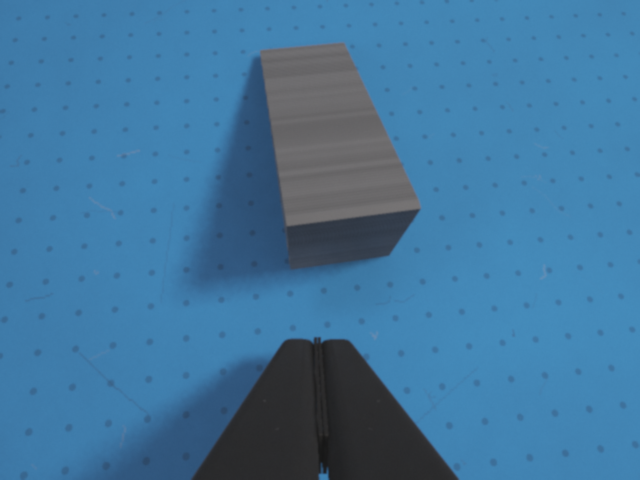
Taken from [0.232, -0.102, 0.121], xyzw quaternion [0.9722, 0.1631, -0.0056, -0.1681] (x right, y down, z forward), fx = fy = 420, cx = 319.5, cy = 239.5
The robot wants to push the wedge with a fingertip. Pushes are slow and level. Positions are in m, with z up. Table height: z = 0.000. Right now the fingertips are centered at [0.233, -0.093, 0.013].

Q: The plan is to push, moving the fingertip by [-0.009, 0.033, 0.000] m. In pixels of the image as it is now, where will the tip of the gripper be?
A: [324, 224]

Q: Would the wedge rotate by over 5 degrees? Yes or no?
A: No
